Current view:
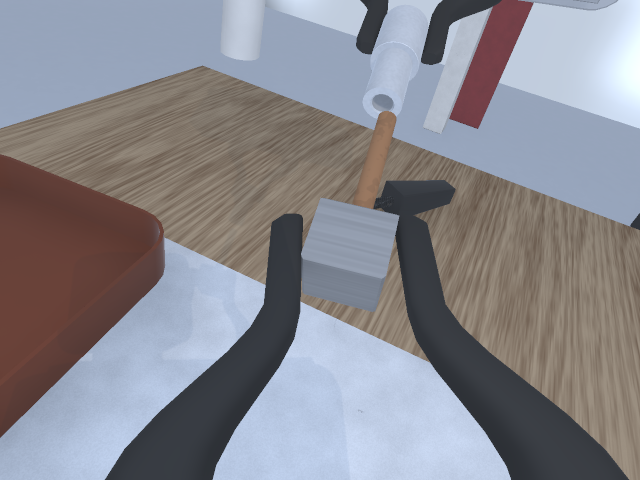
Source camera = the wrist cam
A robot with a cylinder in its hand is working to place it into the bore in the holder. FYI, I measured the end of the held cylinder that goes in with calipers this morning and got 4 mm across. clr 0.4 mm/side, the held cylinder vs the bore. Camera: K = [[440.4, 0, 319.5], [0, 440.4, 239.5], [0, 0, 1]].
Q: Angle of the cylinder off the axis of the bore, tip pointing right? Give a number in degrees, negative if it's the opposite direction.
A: 0

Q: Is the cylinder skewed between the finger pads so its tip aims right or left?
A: Right

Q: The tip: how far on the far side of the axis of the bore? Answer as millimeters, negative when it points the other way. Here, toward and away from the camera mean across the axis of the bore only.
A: -3

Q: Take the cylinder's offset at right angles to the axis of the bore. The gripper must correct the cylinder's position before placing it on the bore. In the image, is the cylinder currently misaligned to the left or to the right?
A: To the right

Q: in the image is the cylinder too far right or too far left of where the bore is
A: too far right

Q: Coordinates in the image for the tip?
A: [387, 118]

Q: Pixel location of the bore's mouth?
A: [382, 104]

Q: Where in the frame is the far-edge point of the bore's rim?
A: [379, 112]

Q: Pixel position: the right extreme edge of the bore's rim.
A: [392, 107]

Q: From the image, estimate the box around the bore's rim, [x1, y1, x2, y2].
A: [371, 95, 392, 112]

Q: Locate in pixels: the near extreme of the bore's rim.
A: [384, 95]

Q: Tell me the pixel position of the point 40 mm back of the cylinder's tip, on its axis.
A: [342, 276]

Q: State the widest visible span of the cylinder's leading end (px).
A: 19 px

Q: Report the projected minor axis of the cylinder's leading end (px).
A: 14 px

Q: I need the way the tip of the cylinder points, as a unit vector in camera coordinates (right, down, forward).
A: [0.27, -0.81, 0.52]

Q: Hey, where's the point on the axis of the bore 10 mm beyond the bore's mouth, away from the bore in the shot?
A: [373, 134]

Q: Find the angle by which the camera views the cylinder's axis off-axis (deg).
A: 41°

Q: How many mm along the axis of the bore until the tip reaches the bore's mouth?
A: 7 mm

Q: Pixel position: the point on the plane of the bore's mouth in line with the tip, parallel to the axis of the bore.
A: [393, 97]

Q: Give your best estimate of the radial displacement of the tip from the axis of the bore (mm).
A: 3 mm
